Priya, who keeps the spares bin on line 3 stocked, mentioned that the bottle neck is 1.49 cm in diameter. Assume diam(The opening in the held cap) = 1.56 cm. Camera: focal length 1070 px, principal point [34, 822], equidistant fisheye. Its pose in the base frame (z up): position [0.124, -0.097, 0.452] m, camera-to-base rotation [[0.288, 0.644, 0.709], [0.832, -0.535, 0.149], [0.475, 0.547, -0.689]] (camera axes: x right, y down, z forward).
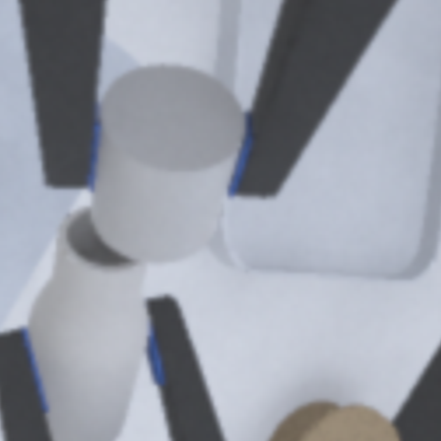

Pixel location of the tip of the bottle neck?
[105, 237]
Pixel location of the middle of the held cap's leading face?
[153, 212]
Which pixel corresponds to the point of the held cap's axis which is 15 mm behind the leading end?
[164, 158]
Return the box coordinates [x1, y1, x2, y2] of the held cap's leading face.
[90, 163, 215, 264]
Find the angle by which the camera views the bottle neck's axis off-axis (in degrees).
42
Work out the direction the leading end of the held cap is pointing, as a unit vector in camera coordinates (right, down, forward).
[0.00, 0.00, 1.00]
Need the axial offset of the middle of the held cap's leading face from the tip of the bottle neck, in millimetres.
6.5
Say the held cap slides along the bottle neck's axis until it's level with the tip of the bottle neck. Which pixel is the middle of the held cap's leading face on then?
[147, 239]
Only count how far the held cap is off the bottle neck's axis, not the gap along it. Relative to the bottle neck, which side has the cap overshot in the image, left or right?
Right
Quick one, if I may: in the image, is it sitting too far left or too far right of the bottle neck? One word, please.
right
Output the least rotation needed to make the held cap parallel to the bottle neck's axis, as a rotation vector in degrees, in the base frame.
[-5, -6, -7]
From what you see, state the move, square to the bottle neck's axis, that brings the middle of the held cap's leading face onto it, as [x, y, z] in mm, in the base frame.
[-2.1, -5.6, -2.7]
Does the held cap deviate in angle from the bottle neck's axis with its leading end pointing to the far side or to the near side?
far side
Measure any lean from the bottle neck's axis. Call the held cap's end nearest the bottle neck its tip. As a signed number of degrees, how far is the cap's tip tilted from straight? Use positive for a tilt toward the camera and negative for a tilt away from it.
-10°
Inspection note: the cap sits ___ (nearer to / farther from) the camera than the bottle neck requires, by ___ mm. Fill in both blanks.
Farther from, 1.5 mm
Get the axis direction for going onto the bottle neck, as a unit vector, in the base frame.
[0.79, 0.00, -0.61]
